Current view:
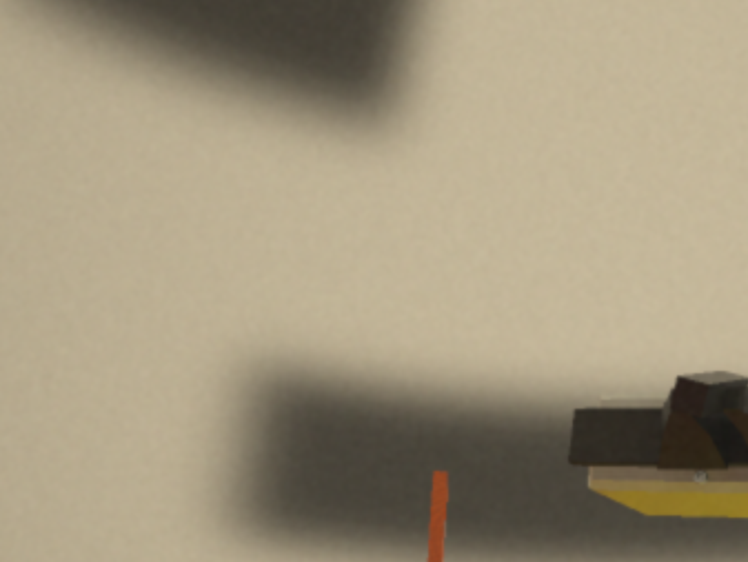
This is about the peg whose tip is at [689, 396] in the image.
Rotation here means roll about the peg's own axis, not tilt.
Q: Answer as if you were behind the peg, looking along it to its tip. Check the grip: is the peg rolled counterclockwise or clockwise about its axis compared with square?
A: Counterclockwise
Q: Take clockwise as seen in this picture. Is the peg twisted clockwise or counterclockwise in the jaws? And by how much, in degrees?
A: Clockwise, 16°
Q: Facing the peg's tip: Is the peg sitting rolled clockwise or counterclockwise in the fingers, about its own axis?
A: Clockwise
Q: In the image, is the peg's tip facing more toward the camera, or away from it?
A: Toward
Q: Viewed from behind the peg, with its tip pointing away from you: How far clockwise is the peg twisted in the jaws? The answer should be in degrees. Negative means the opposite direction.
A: -16
